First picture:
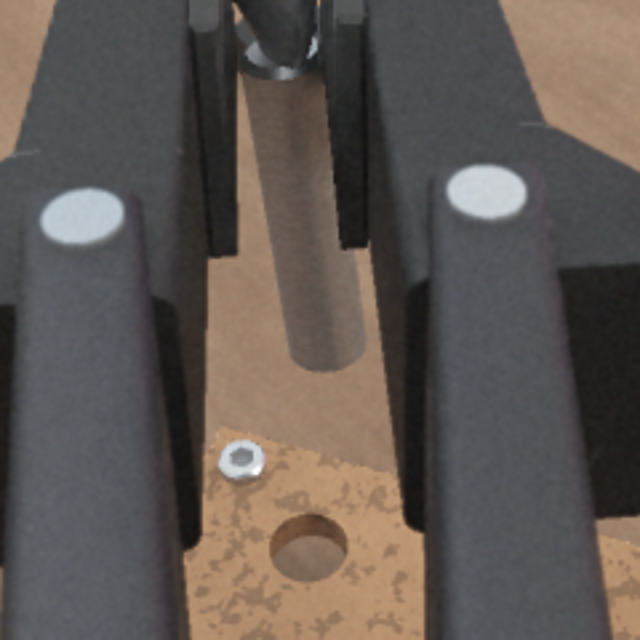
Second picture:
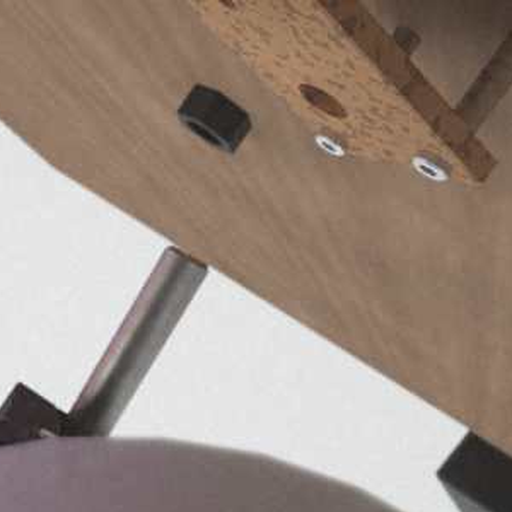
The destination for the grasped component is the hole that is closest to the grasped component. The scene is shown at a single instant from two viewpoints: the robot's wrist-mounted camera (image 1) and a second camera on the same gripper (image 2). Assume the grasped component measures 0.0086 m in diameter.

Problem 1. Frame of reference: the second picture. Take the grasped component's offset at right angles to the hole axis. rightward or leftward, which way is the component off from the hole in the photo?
leftward

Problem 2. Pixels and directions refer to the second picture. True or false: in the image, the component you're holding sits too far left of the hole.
True

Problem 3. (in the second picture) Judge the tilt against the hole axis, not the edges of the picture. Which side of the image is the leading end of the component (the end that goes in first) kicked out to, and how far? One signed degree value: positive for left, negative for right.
4°

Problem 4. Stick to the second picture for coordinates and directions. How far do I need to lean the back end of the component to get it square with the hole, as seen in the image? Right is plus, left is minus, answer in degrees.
-4°

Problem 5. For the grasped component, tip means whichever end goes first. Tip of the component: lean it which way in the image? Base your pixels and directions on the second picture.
Right

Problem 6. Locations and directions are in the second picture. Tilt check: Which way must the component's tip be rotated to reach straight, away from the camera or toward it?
The tip must be rotated 6° away from the camera.

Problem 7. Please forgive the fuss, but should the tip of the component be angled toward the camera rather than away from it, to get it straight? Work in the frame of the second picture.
No
